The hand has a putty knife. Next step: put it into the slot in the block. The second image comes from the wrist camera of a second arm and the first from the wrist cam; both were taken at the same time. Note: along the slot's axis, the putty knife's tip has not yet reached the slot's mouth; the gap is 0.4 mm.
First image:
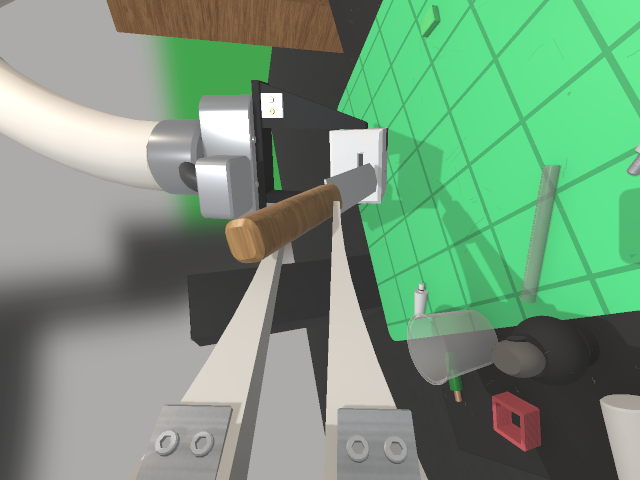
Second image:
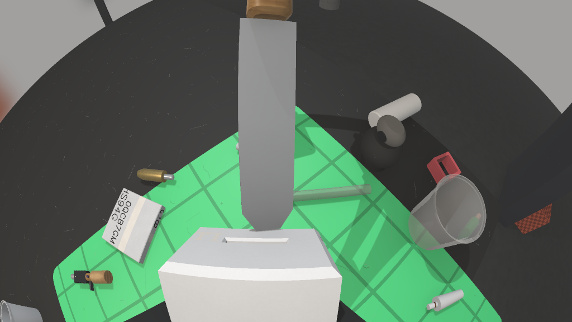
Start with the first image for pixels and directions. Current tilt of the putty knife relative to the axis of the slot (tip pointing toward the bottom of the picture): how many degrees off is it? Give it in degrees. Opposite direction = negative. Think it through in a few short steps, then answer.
Tip at (375, 175)
50 mm back along its center line: (348, 189)
If it were straight, that would be at (366, 189)
The difference has a component of 0.9 px toward the bottom of the picture
At about 1.83 px/mm, that's 0.9 / 1.83 = 0.5 mm
Its rear end leans asin(0.5 / 50) = 1° that way, so its tip points toward the top of the picture
=> -1
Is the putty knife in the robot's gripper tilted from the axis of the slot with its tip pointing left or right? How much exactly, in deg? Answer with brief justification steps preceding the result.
Tip at (375, 175)
50 mm back along its center line: (348, 189)
If it were straight, that would be at (366, 189)
The difference has a component of 18.6 px left
At about 1.83 px/mm, that's 18.6 / 1.83 = 10.2 mm
Its rear end leans asin(10.2 / 50) = 12° that way, so its tip points right
=> right, 12°
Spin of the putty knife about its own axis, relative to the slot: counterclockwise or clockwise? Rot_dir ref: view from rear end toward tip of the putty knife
counterclockwise
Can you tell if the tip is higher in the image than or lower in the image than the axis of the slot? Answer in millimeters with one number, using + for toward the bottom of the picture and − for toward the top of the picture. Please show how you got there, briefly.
Tip at (375, 175), slot at (360, 169)
Gap along the axis ≈ 0.4 mm
Pushed straight in, it lands at (375, 175)
Its miss has a component of 5.4 px toward the bottom of the picture
Scale that way ≈ 1.49 px/mm
Offset = 5.4 / 1.49 = 3.6 mm
=> 3.6
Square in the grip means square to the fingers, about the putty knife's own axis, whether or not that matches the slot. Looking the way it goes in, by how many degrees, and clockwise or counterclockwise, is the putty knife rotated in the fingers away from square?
It's rotated 14° counterclockwise away from square.
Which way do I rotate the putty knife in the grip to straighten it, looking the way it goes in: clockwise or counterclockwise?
clockwise
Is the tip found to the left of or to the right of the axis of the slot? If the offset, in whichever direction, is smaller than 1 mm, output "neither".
right
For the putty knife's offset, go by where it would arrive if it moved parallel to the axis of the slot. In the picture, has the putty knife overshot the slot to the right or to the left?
It has overshot to the right.
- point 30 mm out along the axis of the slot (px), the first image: (353, 176)
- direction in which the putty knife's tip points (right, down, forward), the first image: [0.43, -0.32, 0.84]
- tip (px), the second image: (268, 229)
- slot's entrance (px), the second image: (255, 240)
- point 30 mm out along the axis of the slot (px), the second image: (253, 151)
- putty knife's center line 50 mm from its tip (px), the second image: (267, 91)
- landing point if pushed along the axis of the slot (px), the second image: (268, 230)
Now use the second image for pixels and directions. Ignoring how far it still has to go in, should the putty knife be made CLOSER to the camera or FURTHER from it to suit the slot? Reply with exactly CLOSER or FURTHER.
CLOSER
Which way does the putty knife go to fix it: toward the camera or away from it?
Toward the camera, 10.0 mm.
